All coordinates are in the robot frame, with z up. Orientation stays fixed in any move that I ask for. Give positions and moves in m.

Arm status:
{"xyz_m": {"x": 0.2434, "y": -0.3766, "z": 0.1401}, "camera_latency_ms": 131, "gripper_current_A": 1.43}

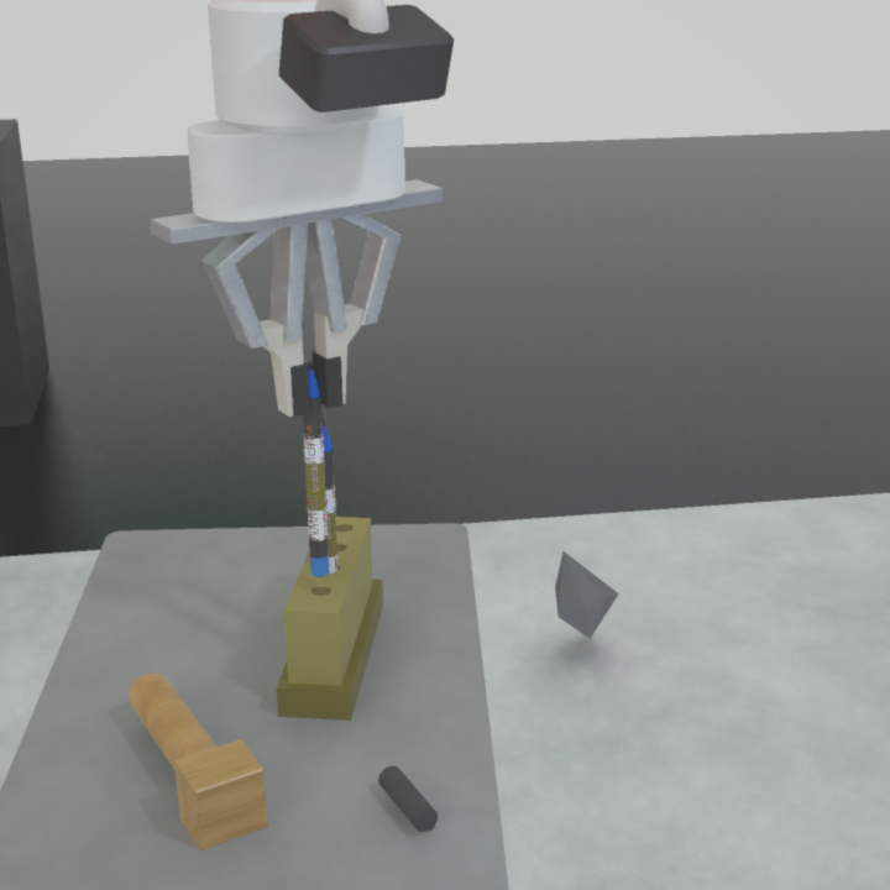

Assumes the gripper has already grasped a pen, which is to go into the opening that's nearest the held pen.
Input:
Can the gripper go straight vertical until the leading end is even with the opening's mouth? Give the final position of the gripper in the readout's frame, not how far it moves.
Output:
{"x": 0.2434, "y": -0.3766, "z": 0.1319}
